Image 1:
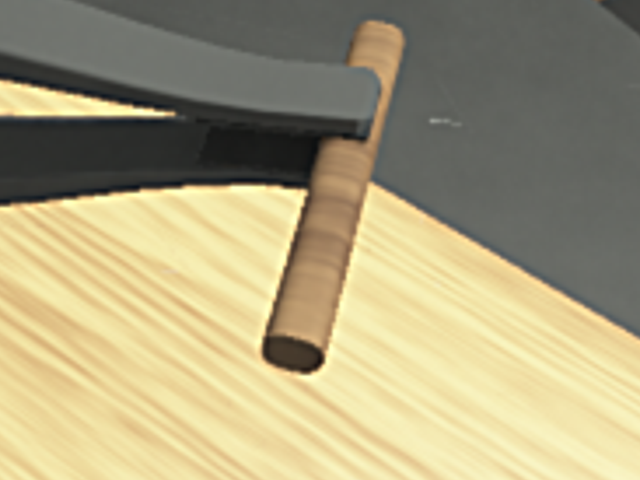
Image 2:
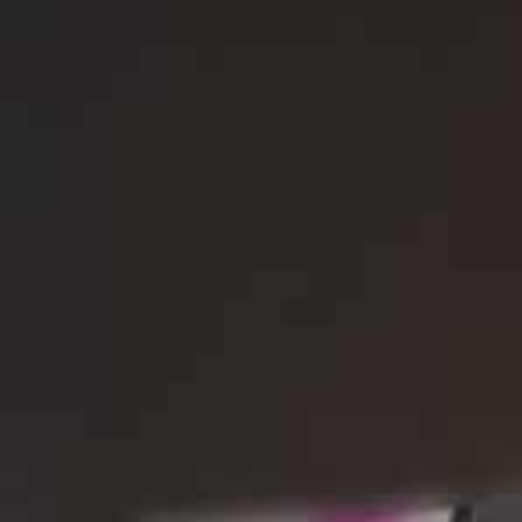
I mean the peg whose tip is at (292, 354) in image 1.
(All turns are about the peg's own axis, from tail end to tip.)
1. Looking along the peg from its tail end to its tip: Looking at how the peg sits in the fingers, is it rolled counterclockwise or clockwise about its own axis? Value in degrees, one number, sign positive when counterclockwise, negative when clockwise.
9
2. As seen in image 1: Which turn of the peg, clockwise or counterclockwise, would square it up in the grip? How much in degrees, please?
counterclockwise, 9°
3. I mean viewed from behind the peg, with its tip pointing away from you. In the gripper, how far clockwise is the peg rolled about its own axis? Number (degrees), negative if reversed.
-9
